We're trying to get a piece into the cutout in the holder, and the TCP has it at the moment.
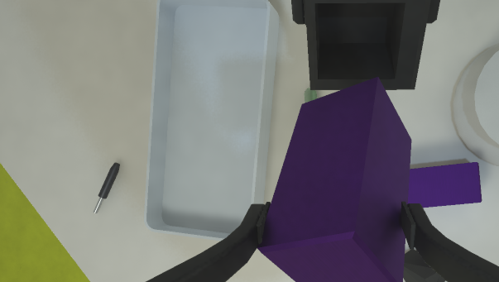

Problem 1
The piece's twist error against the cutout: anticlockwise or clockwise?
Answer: The twist error is anticlockwise.
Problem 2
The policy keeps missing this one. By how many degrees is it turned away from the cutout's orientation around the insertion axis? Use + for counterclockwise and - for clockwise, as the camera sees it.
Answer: 29°
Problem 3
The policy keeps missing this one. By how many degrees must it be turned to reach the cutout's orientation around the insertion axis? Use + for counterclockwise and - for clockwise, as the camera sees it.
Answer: -29°
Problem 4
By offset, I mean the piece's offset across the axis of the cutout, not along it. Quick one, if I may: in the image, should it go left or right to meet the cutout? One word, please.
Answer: right
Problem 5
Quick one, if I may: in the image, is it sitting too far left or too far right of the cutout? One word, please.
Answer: left
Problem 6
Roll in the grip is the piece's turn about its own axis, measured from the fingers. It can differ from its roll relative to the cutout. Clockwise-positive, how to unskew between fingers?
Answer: +29°
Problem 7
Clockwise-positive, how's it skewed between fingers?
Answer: -29°
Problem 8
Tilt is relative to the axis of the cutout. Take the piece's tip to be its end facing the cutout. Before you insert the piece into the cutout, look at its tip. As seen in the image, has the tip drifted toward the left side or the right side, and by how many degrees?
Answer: The right side, 9 degrees
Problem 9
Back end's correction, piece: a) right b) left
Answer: a
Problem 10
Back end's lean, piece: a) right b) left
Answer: b
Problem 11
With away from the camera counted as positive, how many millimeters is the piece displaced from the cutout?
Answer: 13.7 mm
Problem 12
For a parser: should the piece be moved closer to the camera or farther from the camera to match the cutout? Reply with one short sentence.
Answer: It should be moved closer to the camera.
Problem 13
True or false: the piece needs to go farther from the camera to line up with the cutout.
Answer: False
